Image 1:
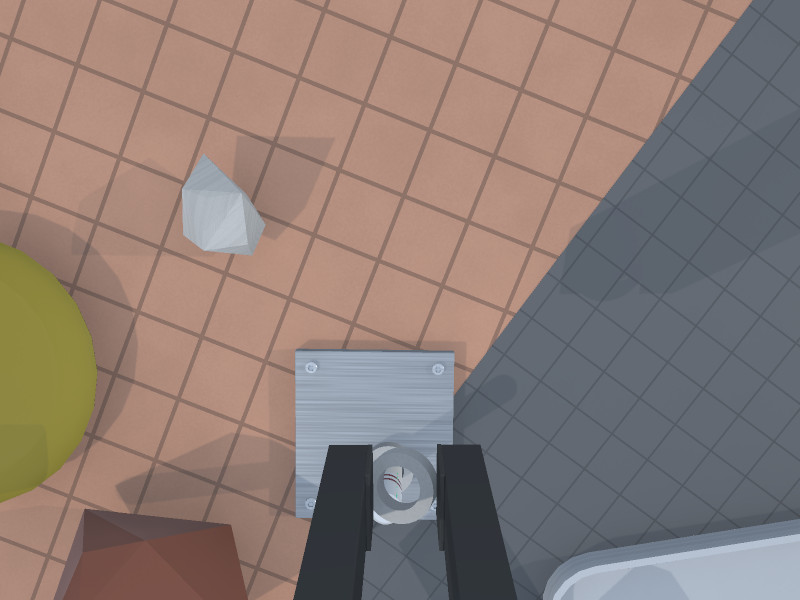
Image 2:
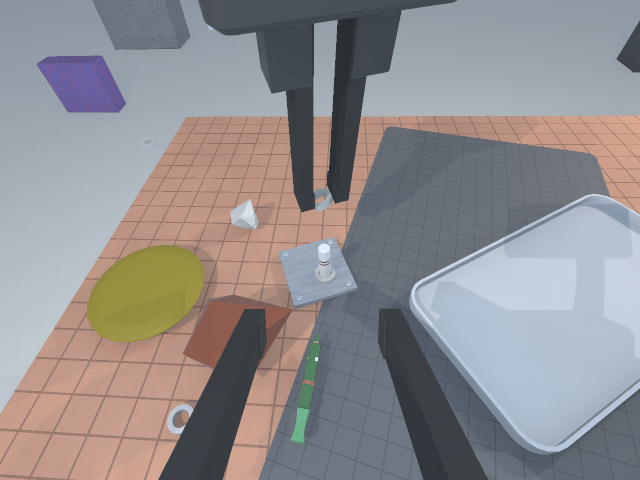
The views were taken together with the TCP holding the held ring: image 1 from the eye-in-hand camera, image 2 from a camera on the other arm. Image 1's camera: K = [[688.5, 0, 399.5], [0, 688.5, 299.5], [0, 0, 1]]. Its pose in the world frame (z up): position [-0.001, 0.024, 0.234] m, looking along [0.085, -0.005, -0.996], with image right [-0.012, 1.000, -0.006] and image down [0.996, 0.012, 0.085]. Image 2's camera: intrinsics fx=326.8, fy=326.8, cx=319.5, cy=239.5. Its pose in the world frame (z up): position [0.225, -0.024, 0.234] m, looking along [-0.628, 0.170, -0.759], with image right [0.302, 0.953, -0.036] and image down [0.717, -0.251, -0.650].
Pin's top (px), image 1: [385, 510]
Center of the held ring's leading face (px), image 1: [404, 481]
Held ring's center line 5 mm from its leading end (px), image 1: [398, 488]
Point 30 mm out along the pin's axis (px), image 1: [382, 558]
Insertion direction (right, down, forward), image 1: [0.01, -0.08, 1.00]
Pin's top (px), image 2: [323, 247]
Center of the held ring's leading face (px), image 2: [321, 201]
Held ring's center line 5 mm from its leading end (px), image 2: [319, 197]
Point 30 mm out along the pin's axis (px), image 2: [322, 219]
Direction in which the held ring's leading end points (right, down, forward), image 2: [0.30, 0.56, 0.77]
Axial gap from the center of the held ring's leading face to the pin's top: 28 mm
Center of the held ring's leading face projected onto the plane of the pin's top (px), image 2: [322, 228]
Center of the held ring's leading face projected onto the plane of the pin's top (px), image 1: [404, 446]
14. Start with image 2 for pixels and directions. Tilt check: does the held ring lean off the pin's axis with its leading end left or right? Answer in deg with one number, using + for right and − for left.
16
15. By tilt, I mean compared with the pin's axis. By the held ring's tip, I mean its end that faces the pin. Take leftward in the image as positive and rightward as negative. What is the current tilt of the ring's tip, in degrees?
-16°
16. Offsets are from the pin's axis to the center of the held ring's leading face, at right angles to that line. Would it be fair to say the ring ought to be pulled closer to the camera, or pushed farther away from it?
pulled
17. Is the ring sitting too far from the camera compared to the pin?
Yes
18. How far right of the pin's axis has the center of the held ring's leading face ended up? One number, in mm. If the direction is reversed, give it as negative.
0
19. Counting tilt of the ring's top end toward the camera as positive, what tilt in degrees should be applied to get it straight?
-4°
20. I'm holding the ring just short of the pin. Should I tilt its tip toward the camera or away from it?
Toward the camera.
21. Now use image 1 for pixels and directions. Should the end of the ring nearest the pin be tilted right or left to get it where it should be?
left
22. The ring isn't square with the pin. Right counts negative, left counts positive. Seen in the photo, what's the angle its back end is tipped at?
16°
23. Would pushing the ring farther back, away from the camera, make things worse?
No
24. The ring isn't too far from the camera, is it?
No, it isn't.
